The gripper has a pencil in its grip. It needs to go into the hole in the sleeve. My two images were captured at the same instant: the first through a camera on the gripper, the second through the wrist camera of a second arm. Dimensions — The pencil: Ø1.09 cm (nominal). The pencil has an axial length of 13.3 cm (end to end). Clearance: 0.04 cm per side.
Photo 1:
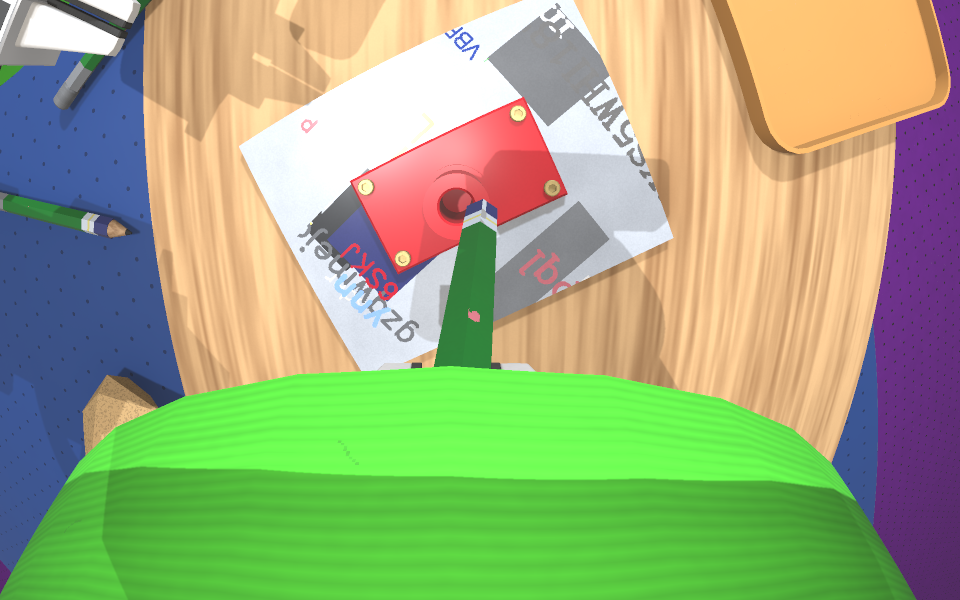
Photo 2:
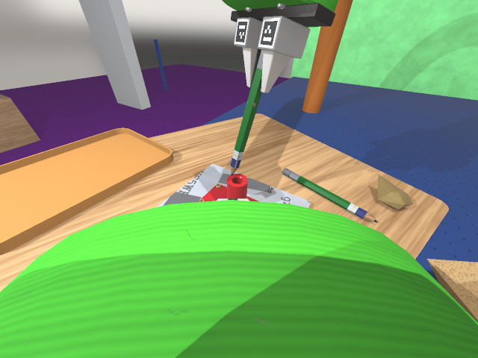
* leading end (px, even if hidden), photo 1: (483, 201)
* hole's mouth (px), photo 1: (456, 206)
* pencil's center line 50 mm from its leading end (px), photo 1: (475, 268)
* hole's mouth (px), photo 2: (237, 180)
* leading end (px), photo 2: (231, 175)
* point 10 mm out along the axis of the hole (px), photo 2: (237, 172)
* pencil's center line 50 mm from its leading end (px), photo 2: (243, 133)
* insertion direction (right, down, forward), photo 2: [-0.03, 0.78, 0.62]
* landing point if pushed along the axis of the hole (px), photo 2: (231, 176)
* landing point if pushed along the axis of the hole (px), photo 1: (483, 201)
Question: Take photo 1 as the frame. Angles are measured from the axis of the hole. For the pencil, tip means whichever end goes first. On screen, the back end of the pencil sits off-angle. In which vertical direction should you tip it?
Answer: Up
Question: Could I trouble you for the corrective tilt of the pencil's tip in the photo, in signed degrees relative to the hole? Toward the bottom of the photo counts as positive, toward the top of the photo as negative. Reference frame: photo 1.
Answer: +12.7°
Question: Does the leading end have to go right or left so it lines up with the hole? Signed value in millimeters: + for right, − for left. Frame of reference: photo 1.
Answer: -9
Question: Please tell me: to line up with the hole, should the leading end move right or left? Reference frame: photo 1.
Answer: left
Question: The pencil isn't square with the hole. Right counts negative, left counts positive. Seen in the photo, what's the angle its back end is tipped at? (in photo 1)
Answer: 4.9°
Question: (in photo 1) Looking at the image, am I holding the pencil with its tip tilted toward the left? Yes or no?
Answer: No
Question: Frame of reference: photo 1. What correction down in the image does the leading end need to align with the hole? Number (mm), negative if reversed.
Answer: 2
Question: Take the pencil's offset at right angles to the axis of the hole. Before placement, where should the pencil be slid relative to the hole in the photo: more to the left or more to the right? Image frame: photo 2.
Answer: It should be slid more to the right.
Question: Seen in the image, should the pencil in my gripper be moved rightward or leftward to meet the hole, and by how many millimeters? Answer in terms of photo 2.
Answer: Rightward, 6 mm
